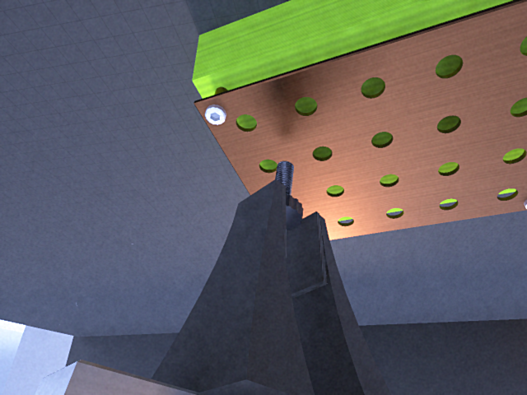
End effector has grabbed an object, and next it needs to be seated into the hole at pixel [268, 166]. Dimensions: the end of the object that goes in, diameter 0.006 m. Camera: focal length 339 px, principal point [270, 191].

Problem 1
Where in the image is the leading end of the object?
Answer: [285, 166]
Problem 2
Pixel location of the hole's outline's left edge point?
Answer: [259, 165]
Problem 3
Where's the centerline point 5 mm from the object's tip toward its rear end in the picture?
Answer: [284, 177]
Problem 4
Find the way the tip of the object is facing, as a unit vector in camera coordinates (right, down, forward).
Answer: [0.13, -0.77, 0.63]
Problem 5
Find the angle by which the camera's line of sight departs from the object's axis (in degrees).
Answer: 47°
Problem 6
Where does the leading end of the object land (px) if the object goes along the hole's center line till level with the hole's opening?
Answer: [286, 149]
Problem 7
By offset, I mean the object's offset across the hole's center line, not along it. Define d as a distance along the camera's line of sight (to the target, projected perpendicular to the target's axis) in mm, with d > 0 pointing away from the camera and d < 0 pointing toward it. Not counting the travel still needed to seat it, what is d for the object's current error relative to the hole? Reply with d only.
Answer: -9
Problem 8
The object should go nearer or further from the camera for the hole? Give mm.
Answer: Further, 9 mm.
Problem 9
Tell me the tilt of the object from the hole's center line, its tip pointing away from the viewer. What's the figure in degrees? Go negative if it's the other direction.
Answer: -3
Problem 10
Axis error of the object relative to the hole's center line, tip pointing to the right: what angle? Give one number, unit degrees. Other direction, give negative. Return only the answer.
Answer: 3
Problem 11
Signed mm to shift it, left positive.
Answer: 6 mm
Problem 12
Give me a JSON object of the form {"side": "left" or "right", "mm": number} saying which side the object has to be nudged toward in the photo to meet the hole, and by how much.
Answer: {"side": "left", "mm": 6}
